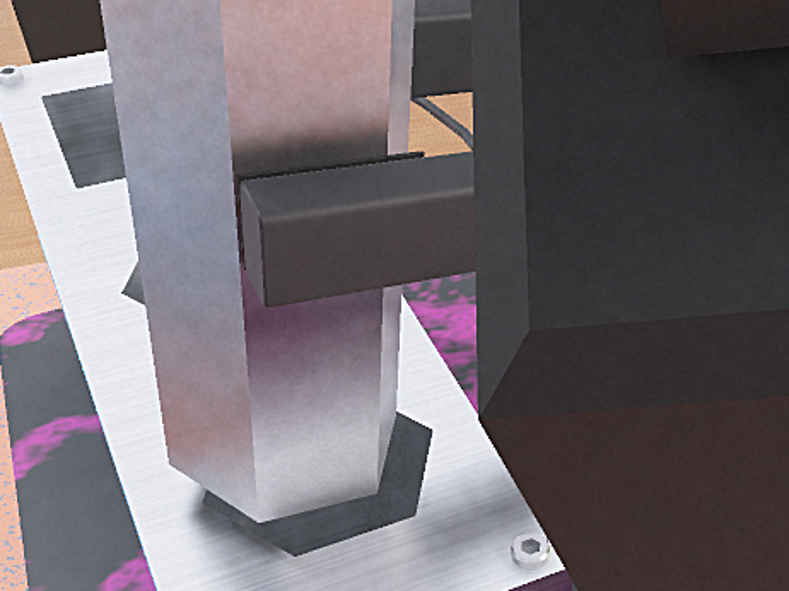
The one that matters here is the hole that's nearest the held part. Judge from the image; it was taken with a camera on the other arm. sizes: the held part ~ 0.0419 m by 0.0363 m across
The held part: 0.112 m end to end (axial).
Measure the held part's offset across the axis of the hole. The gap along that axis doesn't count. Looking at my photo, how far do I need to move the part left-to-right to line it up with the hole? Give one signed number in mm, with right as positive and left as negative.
+5.2 mm
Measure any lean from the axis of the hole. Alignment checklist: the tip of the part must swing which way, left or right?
right
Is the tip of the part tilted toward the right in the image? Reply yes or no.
no
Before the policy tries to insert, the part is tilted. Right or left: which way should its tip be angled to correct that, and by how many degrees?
Right, 7 degrees
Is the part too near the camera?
No
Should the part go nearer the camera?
Yes
